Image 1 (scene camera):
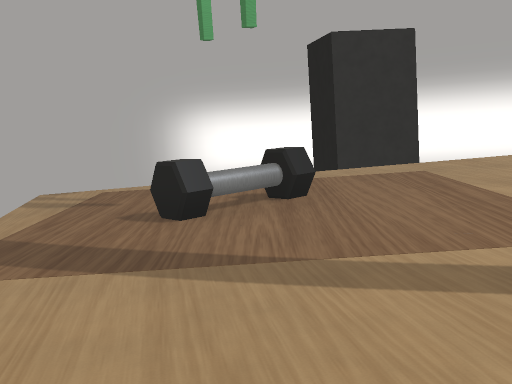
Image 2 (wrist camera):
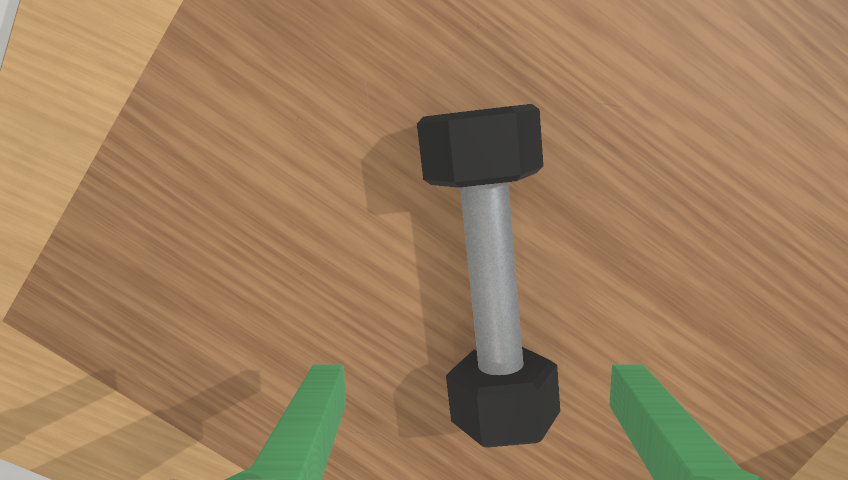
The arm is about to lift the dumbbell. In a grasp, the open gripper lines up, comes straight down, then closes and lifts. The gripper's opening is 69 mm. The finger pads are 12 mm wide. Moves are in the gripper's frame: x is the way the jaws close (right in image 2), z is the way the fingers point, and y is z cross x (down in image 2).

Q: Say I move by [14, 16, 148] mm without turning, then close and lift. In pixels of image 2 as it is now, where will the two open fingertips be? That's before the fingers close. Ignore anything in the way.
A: [418, 281] and [549, 280]

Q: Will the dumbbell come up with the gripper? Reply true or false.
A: true
